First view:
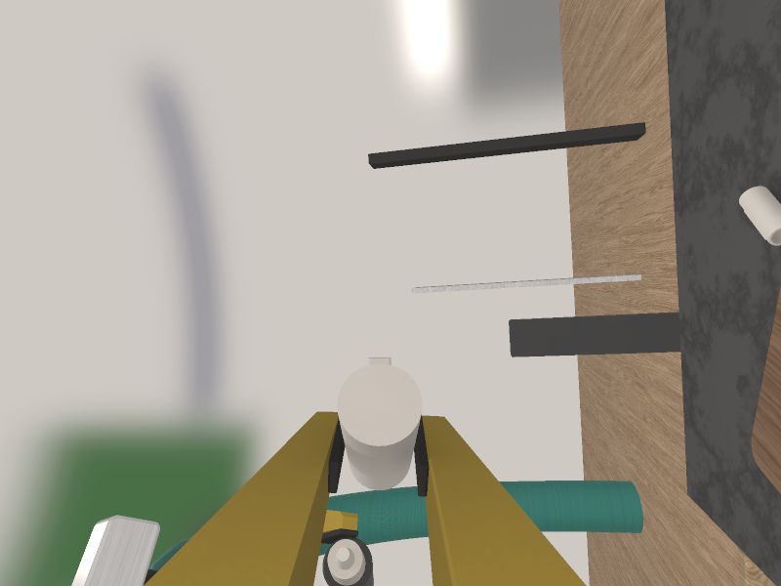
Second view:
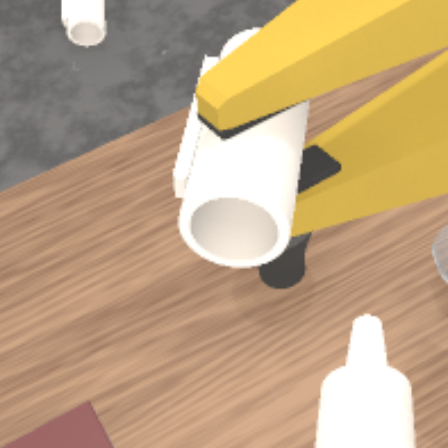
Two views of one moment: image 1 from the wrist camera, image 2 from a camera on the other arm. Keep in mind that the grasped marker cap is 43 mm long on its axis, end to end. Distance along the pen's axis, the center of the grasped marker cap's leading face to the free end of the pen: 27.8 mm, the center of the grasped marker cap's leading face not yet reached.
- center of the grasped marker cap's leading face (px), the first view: (379, 457)
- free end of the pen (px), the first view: (343, 554)
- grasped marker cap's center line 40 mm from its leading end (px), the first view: (379, 408)
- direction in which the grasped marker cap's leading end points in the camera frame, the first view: [-0.02, 0.56, 0.83]
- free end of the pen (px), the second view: (367, 324)
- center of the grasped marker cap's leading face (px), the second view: (234, 230)
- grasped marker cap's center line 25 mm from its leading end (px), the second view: (254, 129)
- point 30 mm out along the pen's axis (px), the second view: (370, 175)
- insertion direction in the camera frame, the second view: [-0.01, 0.68, -0.73]
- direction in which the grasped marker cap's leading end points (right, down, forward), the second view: [-0.05, 0.68, -0.73]
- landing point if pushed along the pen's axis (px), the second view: (213, 369)
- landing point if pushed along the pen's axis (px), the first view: (379, 482)

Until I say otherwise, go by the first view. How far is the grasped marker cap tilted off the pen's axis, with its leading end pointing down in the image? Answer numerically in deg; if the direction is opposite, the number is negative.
-2

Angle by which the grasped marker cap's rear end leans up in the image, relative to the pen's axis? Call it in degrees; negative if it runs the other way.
-2

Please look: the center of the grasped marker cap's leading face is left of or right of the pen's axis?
right

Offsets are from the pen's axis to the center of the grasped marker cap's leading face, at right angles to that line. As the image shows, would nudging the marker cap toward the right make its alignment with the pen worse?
Yes

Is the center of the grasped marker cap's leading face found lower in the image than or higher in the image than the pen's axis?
higher

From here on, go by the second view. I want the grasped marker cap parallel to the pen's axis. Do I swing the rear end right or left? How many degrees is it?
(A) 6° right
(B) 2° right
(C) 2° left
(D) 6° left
C
